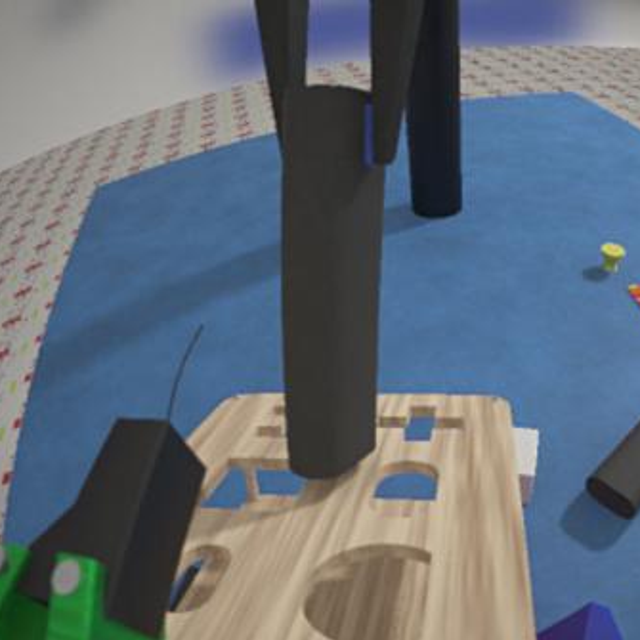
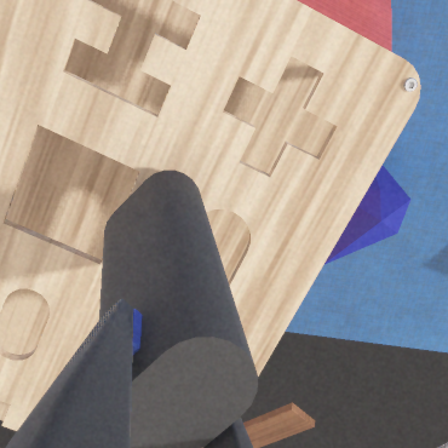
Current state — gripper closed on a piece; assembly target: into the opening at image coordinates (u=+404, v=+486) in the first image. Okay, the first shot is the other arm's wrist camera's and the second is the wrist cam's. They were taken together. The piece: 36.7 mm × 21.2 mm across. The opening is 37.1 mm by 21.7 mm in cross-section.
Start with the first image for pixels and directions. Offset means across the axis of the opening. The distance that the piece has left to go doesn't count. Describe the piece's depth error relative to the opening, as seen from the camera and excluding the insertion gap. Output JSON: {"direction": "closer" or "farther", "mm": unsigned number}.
{"direction": "farther", "mm": 12.1}
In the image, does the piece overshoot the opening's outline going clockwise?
Yes.
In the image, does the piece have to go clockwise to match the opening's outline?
No.
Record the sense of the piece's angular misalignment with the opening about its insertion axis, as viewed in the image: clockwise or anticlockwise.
clockwise
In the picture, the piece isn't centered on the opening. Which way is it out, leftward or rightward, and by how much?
Leftward, 22.7 mm
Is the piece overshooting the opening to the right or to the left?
left
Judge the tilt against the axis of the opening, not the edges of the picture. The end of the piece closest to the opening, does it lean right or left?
It leans left.
